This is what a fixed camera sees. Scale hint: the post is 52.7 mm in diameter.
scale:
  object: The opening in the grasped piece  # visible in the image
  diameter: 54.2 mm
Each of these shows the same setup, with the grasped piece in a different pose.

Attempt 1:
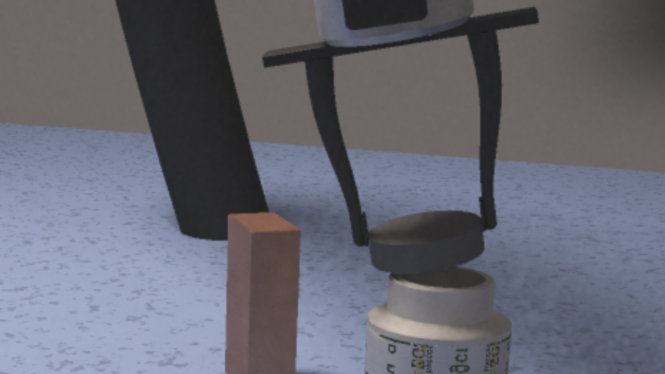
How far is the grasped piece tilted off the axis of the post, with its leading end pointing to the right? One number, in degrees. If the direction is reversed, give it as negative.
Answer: 11
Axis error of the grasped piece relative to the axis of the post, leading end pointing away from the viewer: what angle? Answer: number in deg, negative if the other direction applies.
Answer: 4
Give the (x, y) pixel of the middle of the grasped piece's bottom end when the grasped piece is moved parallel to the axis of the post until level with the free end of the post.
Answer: [426, 270]

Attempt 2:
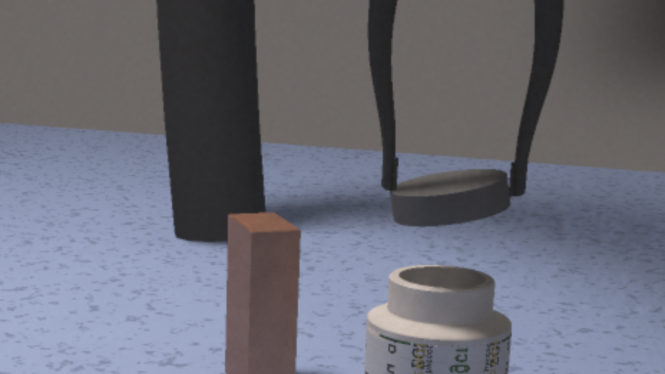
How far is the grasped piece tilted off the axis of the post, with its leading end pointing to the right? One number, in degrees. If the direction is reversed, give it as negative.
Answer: 11
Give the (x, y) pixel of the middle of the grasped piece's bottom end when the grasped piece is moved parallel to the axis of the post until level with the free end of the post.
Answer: [447, 277]

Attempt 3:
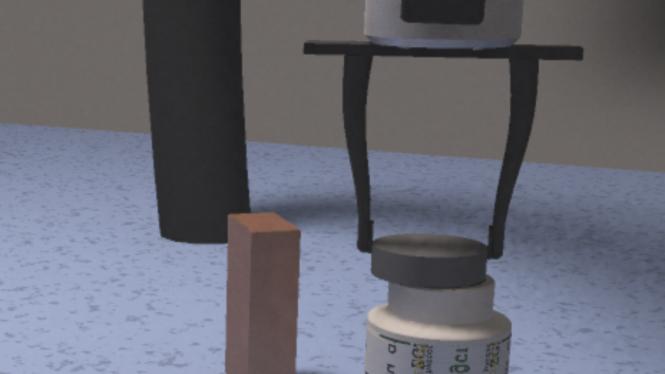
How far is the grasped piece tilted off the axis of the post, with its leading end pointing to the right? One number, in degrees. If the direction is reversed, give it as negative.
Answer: 0
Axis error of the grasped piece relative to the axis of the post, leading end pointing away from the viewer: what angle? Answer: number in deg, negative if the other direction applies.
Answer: -1
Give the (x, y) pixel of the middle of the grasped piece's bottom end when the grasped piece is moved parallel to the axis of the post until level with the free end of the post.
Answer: [427, 275]

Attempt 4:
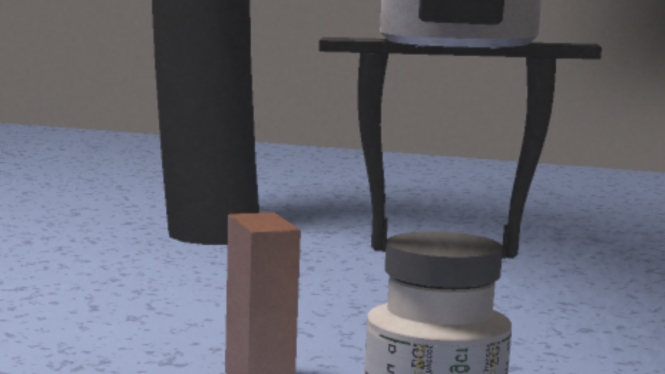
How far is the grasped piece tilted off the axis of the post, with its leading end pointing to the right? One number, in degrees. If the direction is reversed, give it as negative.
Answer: 0
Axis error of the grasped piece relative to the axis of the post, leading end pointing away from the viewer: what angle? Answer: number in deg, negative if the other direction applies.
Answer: 0
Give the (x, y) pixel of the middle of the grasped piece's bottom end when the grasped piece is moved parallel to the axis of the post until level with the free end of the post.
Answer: [441, 276]

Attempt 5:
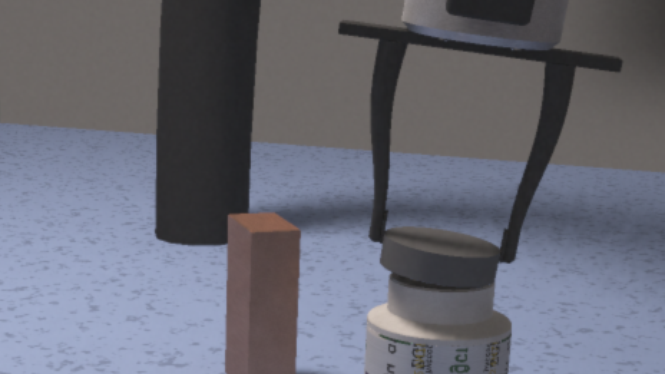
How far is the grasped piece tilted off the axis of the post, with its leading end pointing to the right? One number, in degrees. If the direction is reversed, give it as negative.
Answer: -6
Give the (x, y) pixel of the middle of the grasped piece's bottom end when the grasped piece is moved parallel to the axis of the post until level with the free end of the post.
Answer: [436, 279]

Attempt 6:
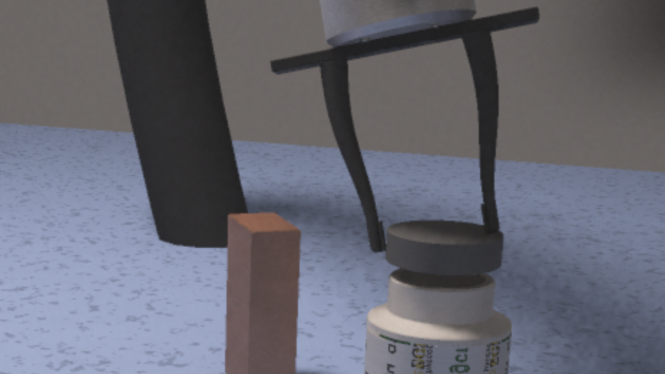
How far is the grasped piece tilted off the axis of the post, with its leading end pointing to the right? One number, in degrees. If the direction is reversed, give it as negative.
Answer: 0
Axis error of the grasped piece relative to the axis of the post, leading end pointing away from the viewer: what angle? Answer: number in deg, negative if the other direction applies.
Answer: 0
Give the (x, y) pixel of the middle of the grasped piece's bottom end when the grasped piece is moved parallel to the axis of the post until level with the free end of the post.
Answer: [441, 276]
